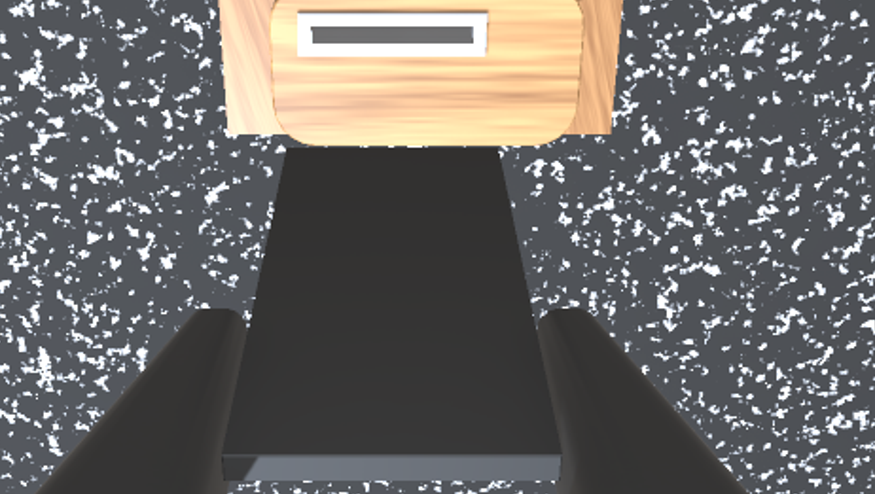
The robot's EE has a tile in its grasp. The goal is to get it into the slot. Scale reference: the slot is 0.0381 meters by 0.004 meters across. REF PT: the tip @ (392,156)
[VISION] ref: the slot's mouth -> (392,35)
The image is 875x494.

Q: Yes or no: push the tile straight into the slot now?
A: Yes. It's lined up and straight, so guide it straight in.
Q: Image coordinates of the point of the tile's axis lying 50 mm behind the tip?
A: (392,286)
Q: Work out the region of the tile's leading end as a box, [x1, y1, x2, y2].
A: [286, 146, 498, 166]
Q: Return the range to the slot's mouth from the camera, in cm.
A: 28.9 cm
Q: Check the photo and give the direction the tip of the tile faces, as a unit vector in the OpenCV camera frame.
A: [0.00, -0.48, 0.88]
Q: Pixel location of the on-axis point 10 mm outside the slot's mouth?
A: (392,47)
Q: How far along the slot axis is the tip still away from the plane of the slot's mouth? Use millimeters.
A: 75.9 mm
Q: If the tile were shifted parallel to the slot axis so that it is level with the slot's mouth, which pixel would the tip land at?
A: (392,35)
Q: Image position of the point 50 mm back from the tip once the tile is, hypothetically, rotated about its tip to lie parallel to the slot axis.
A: (392,287)
